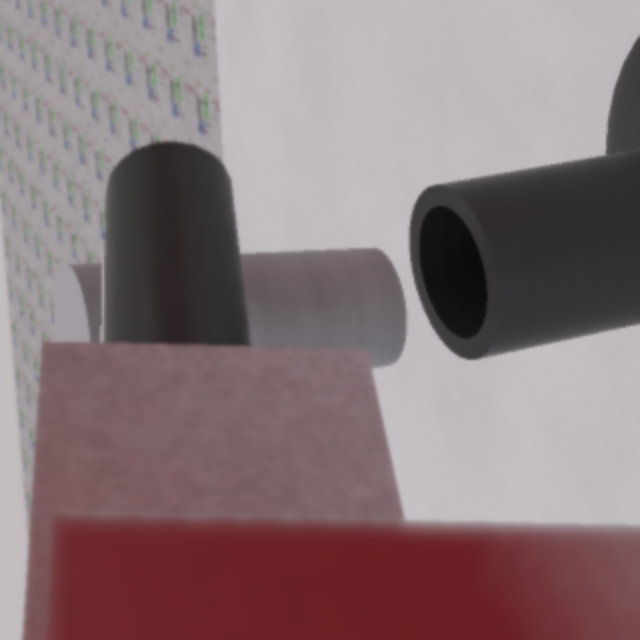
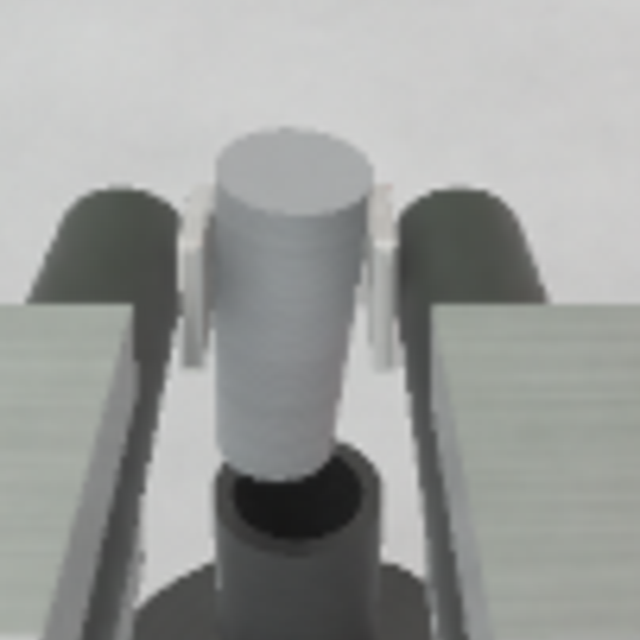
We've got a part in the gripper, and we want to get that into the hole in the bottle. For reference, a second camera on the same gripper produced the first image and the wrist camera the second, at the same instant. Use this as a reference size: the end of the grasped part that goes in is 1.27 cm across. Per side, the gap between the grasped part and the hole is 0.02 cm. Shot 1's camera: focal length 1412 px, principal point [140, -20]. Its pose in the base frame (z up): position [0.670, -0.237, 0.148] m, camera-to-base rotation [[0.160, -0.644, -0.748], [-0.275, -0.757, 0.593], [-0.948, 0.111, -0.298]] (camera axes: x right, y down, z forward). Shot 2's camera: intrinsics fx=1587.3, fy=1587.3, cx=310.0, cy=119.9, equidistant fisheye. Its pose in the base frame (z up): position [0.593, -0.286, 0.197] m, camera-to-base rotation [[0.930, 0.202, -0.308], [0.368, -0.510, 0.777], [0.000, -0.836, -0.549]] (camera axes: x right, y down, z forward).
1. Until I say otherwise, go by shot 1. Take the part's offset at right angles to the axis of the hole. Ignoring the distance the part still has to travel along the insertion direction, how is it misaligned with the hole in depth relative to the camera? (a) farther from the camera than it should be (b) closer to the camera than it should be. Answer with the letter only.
a
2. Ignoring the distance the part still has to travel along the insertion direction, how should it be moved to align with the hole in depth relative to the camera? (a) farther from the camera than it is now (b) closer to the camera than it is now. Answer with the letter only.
b
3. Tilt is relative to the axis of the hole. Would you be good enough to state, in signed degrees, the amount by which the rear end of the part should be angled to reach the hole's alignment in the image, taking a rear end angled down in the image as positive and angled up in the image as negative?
+4.4°
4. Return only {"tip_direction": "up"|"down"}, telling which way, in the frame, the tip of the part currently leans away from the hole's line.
{"tip_direction": "down"}
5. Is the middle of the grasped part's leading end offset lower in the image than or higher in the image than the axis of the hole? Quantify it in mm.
1.9 mm lower
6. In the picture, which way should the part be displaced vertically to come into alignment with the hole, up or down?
Up
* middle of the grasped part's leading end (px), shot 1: [379, 306]
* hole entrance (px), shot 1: [451, 271]
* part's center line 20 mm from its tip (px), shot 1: [184, 327]
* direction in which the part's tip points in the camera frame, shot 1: [0.95, -0.03, 0.30]
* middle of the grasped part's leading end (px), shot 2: [274, 439]
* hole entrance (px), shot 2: [297, 491]
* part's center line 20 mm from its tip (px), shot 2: [287, 273]
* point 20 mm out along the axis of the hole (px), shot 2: [296, 341]
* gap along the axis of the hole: 7.8 mm
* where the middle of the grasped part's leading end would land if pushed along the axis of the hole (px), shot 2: [275, 495]
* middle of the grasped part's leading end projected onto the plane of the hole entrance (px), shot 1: [450, 291]
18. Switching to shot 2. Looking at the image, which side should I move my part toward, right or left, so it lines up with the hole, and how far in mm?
Right, 2.2 mm
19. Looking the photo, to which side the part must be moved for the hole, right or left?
Right
